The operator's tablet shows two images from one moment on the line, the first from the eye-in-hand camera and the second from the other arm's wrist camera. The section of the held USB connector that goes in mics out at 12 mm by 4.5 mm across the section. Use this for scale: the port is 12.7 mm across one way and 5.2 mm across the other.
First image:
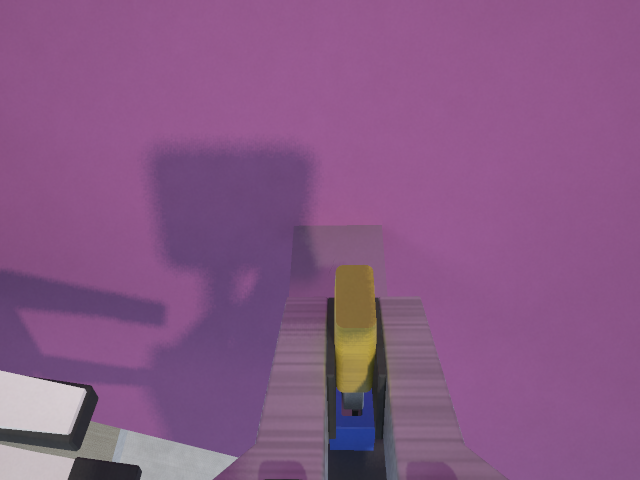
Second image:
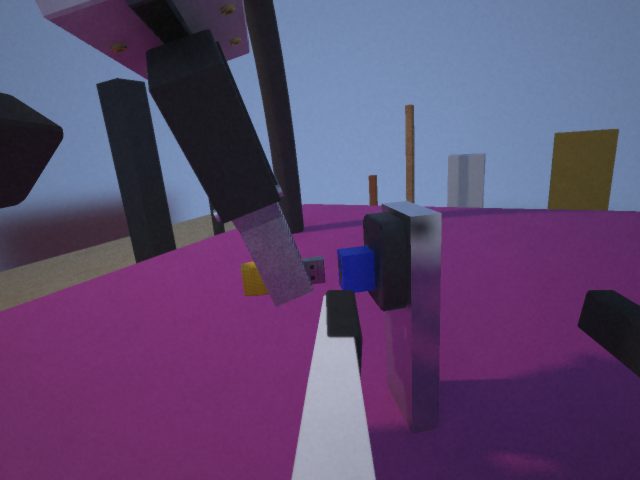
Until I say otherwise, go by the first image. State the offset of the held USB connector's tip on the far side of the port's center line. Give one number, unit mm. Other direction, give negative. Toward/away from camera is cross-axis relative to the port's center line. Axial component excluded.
-2.1
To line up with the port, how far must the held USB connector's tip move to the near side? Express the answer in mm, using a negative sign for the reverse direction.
-2.1
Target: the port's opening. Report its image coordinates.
[351, 391]
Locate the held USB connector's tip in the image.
[352, 385]
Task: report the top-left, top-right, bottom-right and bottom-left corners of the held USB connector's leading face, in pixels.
[343, 362], [361, 362], [363, 409], [343, 409]
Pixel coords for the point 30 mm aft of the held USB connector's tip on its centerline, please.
[354, 316]
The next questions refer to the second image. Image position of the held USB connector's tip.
[323, 269]
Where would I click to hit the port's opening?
[340, 271]
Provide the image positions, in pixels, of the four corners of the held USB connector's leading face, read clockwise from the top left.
[322, 255], [323, 258], [325, 282], [323, 279]
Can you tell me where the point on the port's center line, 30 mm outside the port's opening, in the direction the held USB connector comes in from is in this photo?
[277, 279]
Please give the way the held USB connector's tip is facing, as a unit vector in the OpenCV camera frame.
[0.98, -0.11, 0.15]
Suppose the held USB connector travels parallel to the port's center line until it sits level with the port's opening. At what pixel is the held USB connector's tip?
[340, 267]
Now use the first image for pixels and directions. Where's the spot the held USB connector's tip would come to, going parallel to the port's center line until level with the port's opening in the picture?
[352, 399]
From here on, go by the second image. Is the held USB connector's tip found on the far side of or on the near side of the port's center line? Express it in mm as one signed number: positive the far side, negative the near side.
-0.6
